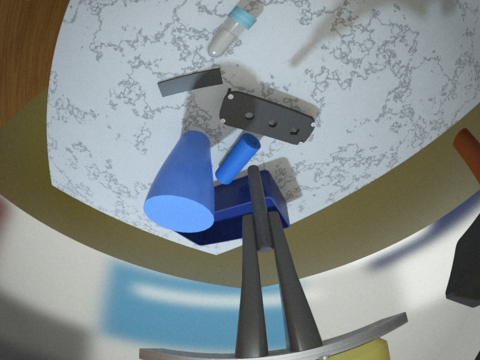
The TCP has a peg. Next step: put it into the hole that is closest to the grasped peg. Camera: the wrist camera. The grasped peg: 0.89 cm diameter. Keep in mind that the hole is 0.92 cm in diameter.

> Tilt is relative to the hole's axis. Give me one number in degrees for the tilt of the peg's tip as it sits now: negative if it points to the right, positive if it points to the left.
+4°
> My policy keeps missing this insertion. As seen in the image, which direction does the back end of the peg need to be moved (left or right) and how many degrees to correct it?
Left, 4 degrees
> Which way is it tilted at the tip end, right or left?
left
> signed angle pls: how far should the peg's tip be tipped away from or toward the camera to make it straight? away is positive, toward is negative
-5°
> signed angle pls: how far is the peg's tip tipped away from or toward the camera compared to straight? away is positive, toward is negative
+5°
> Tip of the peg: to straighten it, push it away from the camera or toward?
Toward
